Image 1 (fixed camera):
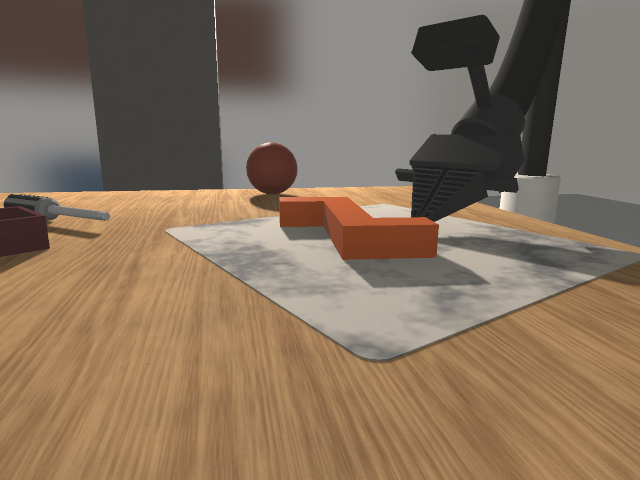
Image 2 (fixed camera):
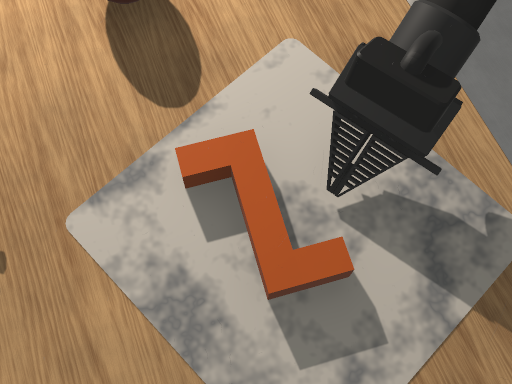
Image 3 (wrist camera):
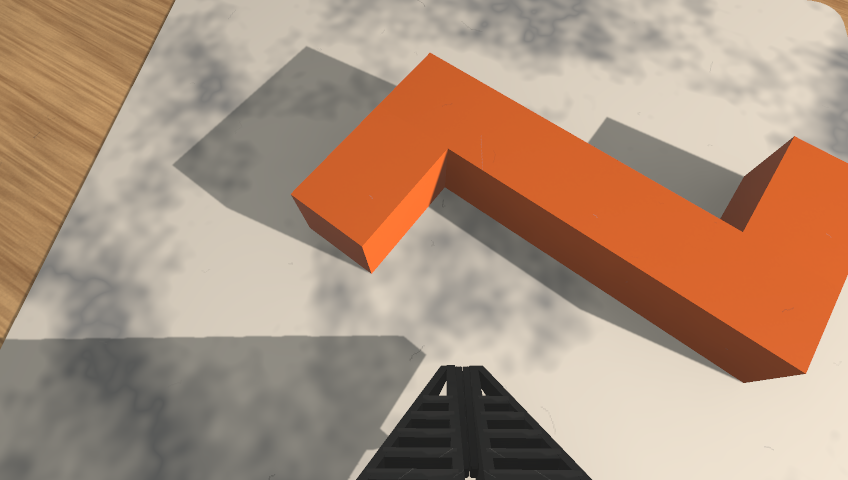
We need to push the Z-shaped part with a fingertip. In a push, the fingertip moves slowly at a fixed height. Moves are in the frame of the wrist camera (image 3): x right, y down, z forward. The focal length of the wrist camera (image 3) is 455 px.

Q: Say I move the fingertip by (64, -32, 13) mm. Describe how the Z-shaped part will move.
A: It slides, and turns counterclockwise by about 15° (seen from above).
